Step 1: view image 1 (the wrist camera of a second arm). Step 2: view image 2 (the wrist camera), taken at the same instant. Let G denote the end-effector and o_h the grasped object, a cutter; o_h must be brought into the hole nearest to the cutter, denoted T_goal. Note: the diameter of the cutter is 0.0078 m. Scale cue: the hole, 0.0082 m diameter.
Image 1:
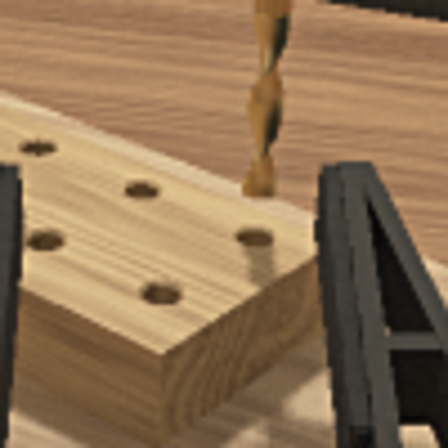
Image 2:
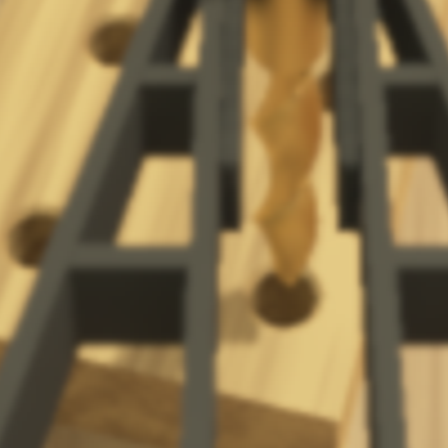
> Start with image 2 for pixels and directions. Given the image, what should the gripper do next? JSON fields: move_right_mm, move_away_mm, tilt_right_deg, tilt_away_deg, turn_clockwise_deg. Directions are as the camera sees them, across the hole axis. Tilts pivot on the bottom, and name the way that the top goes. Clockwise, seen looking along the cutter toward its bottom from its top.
{"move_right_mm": -0.1, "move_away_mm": -0.1, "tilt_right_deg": 0, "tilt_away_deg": 0, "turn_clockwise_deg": 0}
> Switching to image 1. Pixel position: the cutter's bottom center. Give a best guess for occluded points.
[258, 195]
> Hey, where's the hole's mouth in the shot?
[256, 236]
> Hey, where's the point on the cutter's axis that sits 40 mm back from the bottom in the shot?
[272, 16]
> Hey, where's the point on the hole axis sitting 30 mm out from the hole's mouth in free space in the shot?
[265, 108]
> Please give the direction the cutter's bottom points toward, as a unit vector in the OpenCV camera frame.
[-0.03, 0.86, 0.50]
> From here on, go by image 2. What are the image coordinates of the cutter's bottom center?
[284, 255]
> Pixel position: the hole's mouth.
[283, 295]
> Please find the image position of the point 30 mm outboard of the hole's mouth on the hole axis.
[284, 163]
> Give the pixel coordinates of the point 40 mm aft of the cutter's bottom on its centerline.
[286, 53]
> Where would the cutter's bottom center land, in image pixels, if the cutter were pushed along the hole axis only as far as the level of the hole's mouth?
[284, 294]
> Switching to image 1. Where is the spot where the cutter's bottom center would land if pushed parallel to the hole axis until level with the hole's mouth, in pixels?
[255, 235]
